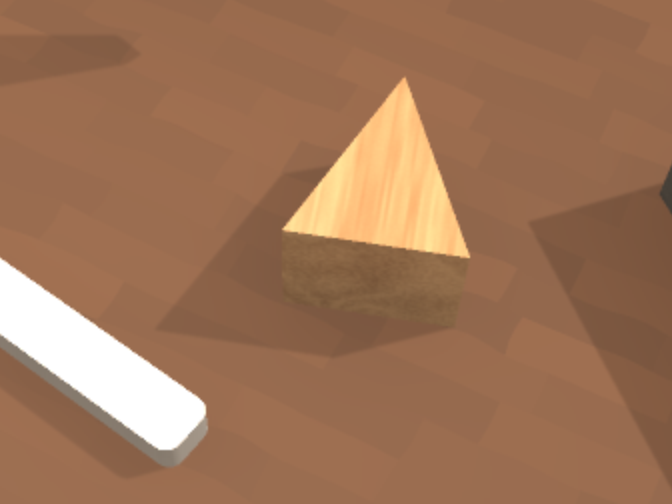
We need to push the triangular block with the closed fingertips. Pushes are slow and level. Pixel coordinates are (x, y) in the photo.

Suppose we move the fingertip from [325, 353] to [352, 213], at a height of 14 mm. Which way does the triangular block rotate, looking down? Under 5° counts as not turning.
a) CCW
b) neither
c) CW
c
